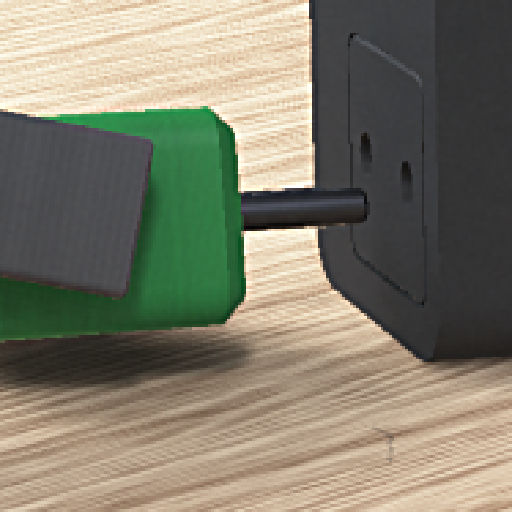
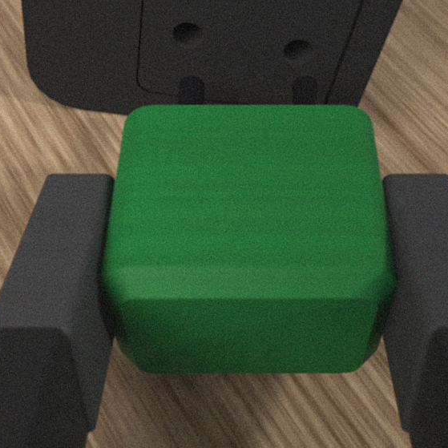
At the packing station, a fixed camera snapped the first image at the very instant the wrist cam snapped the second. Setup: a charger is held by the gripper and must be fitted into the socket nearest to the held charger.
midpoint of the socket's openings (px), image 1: (386, 168)
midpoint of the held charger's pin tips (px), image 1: (345, 204)
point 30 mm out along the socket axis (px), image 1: (139, 185)
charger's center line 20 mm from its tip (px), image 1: (180, 215)
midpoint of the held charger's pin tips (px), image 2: (248, 83)
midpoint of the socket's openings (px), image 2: (243, 44)
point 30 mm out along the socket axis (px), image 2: (243, 178)
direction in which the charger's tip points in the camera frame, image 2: [0.00, -0.79, 0.61]
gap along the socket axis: 6 mm
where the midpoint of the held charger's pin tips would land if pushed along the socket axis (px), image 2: (248, 62)
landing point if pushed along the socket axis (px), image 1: (389, 201)
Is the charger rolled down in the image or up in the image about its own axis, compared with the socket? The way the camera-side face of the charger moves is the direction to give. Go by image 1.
up
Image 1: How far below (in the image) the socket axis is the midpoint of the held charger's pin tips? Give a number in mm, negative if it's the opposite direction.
4
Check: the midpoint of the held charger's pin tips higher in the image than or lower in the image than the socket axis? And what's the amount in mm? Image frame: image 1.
lower, 4 mm
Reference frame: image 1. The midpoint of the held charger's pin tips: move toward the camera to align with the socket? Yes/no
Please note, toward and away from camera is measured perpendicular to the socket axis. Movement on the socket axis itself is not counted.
no
